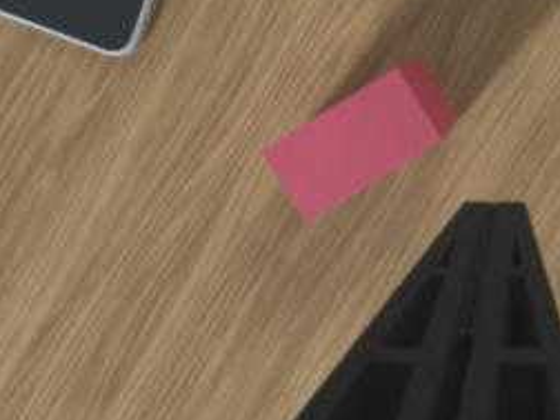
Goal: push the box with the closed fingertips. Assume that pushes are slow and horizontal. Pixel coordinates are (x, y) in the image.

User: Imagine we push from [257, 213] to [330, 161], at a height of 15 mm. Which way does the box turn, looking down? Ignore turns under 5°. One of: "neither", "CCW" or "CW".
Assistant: neither
